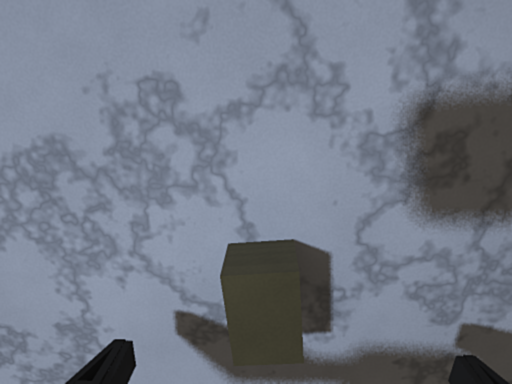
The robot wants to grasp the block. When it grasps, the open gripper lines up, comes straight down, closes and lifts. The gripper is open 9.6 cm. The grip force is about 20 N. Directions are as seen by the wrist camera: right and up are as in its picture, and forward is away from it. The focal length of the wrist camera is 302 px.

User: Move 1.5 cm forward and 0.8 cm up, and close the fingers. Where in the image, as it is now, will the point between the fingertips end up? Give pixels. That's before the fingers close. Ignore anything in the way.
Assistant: (287, 313)

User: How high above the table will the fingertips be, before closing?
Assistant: 0.2 cm

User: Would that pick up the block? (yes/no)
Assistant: yes

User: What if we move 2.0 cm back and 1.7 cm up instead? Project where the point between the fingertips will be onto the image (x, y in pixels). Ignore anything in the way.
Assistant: (300, 335)

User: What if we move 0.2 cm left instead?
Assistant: (285, 359)

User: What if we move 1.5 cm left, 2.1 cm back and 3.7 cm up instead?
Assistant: (235, 253)
